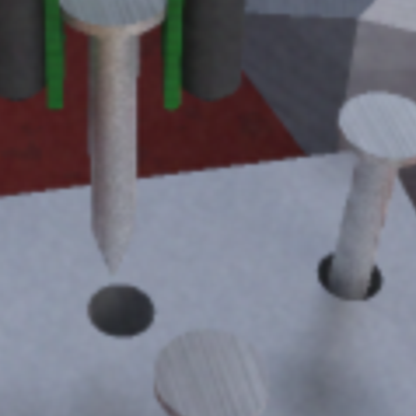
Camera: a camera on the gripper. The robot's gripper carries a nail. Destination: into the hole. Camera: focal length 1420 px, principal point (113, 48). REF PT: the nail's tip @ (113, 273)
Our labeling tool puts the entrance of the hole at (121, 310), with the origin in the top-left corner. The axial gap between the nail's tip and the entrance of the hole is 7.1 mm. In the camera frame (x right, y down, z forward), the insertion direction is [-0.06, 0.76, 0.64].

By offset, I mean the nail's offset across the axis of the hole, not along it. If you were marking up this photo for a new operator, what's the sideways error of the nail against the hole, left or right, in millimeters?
Left, 1.0 mm

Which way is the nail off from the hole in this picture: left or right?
left

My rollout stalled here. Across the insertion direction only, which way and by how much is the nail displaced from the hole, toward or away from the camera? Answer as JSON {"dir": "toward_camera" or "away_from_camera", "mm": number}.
{"dir": "toward_camera", "mm": 1.9}

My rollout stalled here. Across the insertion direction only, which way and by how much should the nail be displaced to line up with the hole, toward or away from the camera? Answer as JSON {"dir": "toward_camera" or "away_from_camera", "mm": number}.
{"dir": "away_from_camera", "mm": 1.9}

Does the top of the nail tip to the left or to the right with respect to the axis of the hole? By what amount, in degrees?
Left, 3.5 degrees

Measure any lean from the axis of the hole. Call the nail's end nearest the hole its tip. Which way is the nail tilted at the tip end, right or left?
Right

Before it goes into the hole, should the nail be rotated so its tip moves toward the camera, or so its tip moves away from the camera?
It should be rotated so its tip moves away from the camera.

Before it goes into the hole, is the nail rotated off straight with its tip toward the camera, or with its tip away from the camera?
It's rotated with its tip toward the camera.
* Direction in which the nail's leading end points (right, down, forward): [0.00, 0.80, 0.60]
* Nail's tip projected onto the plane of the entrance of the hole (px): (108, 325)
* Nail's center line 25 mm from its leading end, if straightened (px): (131, 57)
